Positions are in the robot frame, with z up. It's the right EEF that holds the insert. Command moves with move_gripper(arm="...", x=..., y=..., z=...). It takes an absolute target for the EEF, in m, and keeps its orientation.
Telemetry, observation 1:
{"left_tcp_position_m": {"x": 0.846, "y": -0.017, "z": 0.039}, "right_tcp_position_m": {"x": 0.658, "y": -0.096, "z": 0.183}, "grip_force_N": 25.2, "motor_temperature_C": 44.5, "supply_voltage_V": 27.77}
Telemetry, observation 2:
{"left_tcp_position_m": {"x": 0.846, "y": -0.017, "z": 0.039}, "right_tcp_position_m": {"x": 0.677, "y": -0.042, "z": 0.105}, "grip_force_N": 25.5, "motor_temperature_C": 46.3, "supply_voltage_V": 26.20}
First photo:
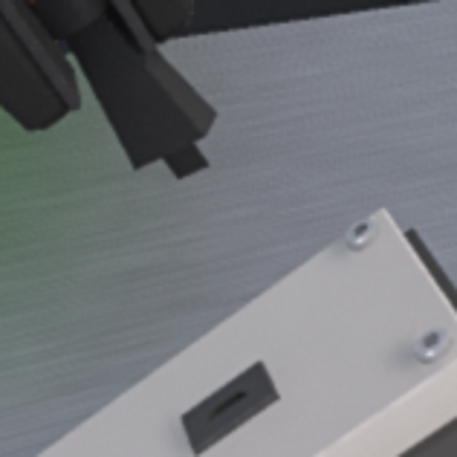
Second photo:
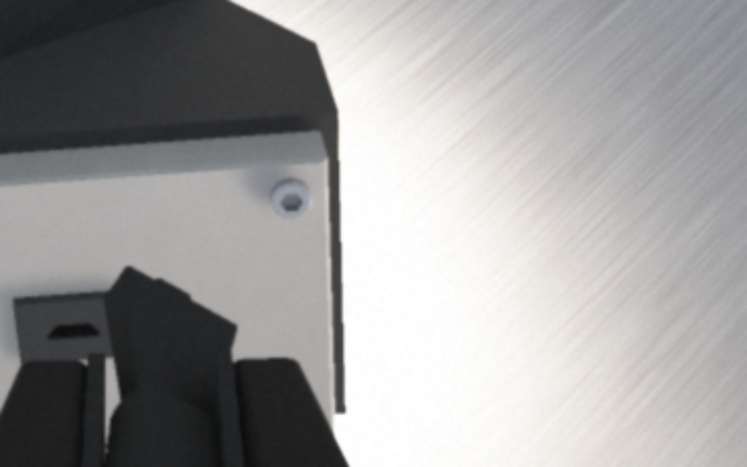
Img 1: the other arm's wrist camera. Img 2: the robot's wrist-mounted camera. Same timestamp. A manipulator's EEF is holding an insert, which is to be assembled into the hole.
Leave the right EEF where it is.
move_gripper(arm="right", x=0.677, y=-0.042, z=0.105)
